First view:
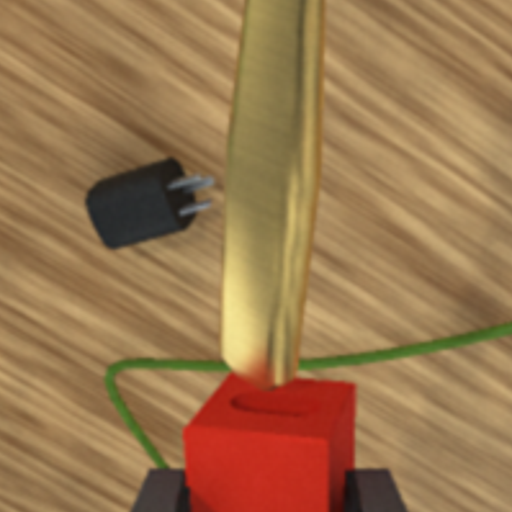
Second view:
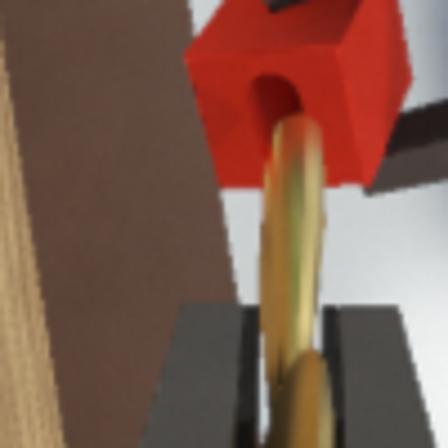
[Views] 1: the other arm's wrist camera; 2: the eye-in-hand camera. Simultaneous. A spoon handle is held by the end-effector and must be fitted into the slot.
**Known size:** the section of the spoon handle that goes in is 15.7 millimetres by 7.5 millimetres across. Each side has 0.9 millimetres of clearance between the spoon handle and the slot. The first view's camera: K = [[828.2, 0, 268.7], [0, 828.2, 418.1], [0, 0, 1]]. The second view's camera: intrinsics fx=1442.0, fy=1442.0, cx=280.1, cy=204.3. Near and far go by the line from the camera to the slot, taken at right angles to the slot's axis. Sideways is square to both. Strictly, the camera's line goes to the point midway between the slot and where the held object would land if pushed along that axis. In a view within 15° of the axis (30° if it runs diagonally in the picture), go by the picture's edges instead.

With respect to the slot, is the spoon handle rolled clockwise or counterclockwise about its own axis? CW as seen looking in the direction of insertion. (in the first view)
Clockwise
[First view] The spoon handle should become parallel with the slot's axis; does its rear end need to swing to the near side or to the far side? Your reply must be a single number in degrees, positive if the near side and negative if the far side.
-19
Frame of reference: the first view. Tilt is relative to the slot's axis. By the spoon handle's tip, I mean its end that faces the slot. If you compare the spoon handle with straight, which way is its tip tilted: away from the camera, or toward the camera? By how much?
Away from the camera, 19 degrees
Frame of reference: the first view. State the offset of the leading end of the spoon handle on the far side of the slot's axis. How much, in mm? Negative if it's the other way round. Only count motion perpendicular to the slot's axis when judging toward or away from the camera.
-2.9
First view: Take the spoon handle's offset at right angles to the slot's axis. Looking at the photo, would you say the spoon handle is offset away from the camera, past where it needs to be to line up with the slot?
No
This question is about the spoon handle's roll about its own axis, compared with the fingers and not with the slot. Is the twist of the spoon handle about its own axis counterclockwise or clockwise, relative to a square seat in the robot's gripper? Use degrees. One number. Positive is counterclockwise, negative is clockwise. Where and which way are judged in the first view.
-12
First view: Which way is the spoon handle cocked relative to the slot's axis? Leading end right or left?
Left
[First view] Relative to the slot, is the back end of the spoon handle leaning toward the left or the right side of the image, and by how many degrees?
Toward the right side, 5 degrees
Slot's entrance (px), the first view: (275, 403)
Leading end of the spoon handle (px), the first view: (256, 376)
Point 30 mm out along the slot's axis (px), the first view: (272, 243)
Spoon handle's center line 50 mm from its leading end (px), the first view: (277, 105)
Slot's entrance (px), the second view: (278, 120)
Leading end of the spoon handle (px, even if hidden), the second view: (292, 153)
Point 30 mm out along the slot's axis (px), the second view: (224, 221)
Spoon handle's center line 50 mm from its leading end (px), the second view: (290, 278)
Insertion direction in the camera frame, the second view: [0.26, -0.54, 0.80]
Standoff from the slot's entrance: 6.9 mm
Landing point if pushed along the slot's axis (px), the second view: (303, 132)
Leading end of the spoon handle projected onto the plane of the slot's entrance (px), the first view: (257, 410)
